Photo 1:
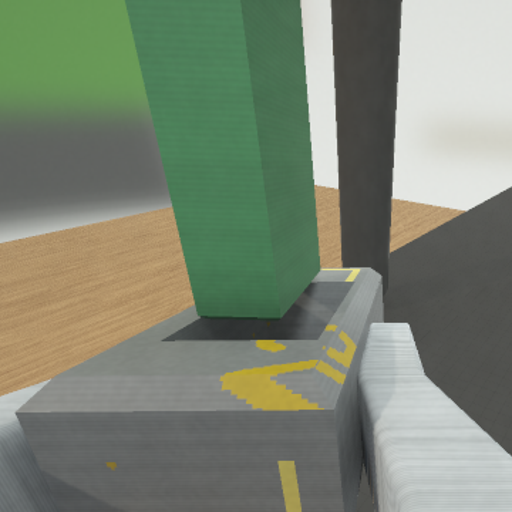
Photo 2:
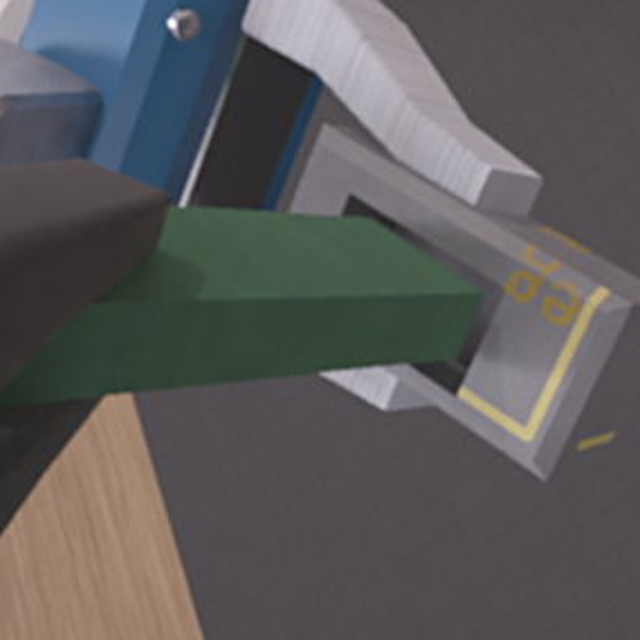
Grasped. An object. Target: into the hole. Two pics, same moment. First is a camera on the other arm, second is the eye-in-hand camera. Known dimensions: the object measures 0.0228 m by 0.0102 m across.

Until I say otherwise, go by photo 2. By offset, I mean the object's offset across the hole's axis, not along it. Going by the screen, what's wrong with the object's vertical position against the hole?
It's high
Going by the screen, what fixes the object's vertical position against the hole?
Bring it lower
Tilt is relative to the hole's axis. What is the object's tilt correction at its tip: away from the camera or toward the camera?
The tip needs 5° away from the camera.
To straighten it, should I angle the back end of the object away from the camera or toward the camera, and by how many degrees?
Toward the camera, 5 degrees
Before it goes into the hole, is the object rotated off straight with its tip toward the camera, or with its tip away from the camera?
It's rotated with its tip toward the camera.
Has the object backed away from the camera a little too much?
No
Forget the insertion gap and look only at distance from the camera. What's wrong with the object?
Too close to the camera.
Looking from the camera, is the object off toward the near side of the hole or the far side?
Near side
